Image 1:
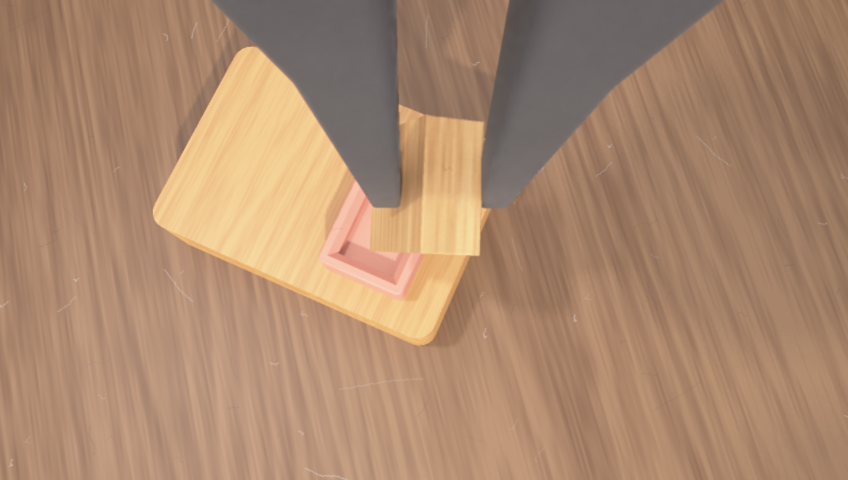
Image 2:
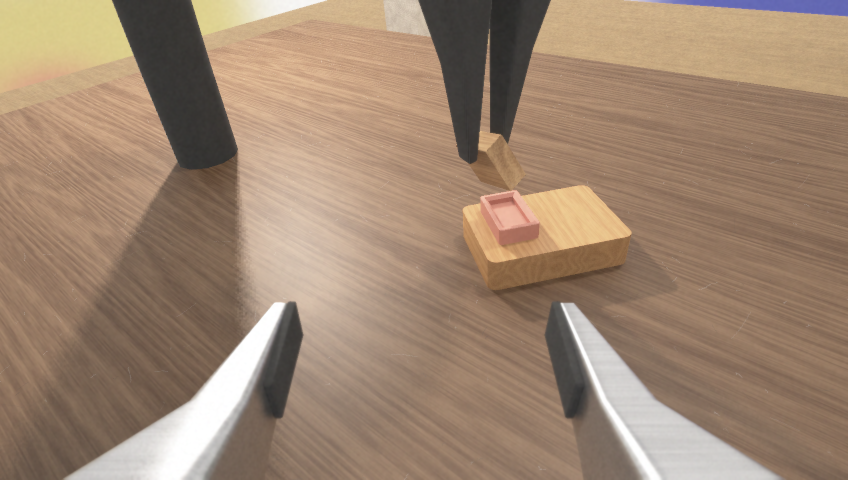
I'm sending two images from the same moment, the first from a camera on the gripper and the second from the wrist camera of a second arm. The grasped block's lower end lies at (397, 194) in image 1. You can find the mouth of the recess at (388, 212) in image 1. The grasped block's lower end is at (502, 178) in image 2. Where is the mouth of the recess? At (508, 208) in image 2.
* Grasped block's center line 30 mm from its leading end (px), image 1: (451, 186)
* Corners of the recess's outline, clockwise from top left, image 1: (384, 152), (439, 174), (392, 275), (336, 251)
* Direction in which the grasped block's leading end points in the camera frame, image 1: [-0.41, -0.01, 0.91]
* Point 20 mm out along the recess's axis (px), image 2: (509, 180)
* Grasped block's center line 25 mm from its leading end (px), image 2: (482, 147)
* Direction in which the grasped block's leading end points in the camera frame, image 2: [0.54, 0.62, 0.57]
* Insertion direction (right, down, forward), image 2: [0.08, 0.80, 0.60]
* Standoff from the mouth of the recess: 2.24 cm
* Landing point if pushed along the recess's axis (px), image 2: (502, 210)
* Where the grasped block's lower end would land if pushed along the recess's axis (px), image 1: (403, 218)
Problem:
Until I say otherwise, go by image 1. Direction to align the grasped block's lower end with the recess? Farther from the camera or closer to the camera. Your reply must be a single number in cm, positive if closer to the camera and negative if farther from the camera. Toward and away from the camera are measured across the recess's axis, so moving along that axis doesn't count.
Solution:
-0.28
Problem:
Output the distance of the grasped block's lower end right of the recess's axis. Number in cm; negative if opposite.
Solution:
0.34
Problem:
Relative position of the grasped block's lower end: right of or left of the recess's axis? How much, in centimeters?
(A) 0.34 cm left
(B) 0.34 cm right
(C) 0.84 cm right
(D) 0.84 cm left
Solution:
B
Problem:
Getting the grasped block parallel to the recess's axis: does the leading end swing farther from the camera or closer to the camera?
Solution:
Closer
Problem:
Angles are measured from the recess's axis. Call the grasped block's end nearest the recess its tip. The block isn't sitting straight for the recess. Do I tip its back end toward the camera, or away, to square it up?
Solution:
Away
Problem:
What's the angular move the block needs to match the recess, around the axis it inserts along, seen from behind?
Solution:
24 degrees clockwise
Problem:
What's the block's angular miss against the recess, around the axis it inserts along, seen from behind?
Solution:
24 degrees counterclockwise
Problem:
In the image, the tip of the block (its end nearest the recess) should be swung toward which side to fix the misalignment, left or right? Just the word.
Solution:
right
